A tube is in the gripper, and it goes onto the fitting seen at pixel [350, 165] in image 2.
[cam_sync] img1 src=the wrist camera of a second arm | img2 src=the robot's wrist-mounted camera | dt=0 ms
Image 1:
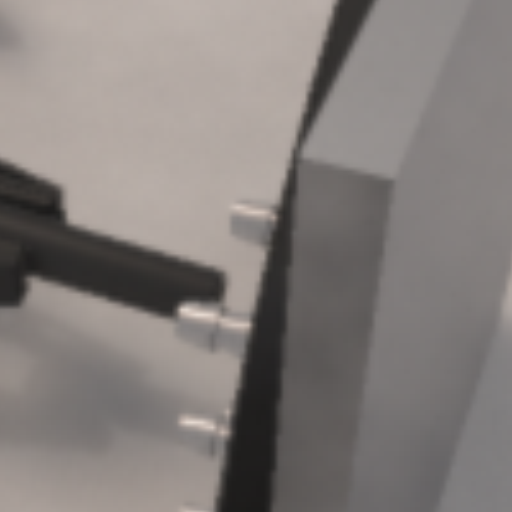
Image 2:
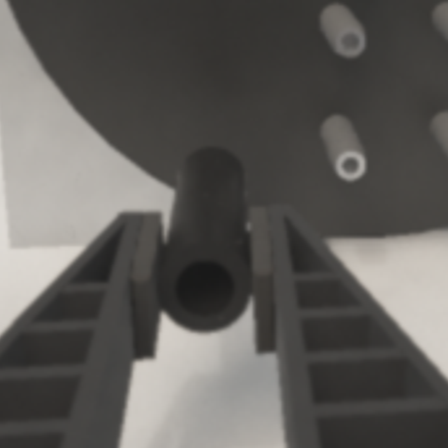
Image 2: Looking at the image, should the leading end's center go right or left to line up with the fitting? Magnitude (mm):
22.5 mm right
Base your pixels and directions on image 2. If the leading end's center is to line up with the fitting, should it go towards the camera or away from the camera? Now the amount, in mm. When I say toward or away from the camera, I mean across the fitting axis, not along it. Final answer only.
5.1 mm away
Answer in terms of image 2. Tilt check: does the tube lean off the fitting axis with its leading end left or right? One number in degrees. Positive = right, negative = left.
-1
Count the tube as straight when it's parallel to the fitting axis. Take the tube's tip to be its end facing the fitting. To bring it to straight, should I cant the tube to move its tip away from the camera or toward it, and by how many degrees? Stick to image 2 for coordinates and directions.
Tip toward the camera, 3°
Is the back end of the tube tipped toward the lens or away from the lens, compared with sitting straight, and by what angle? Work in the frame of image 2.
Toward the lens, 3°
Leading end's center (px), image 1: [217, 301]
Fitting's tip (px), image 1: [228, 420]
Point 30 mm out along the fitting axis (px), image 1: [54, 371]
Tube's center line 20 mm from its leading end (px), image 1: [107, 268]
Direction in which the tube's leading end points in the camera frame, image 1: [0.94, 0.31, -0.12]
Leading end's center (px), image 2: [211, 179]
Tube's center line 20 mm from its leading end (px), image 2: [209, 217]
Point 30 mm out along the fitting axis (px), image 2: [376, 229]
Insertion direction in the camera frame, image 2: [-0.09, -0.24, 0.97]
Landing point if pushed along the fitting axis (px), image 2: [212, 161]
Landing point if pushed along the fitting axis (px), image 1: [273, 316]
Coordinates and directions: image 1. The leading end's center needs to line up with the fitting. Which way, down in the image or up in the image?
Down
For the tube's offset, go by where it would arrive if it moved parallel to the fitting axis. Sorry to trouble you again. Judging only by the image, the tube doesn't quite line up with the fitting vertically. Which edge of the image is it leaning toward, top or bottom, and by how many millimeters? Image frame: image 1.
Top, 18.2 mm
